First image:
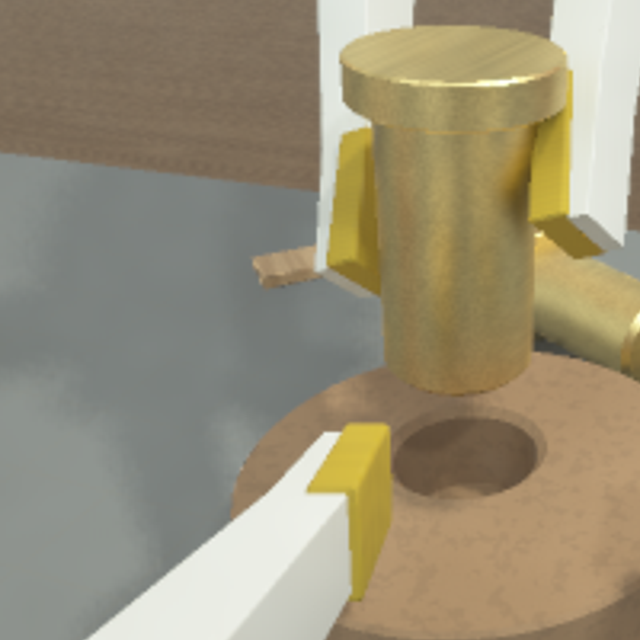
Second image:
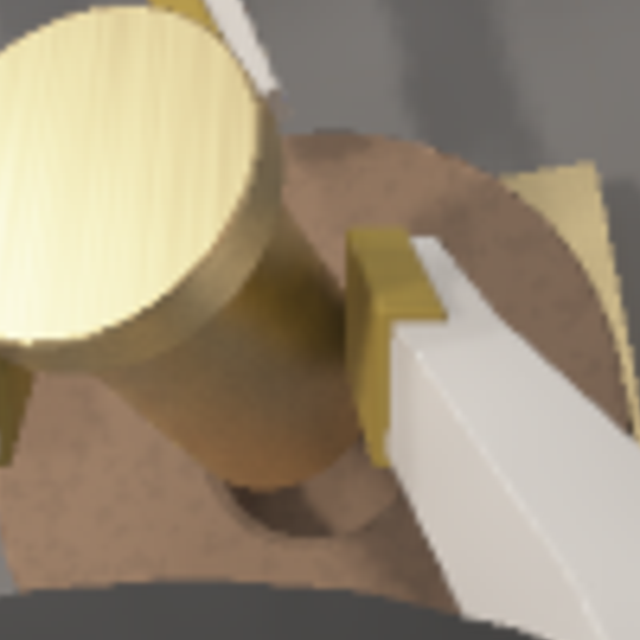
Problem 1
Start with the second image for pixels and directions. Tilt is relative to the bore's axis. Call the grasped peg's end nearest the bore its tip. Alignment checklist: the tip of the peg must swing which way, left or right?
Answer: left
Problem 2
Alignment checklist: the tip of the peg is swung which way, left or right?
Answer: right
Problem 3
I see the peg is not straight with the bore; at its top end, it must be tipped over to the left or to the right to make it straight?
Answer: It must be tipped to the right.
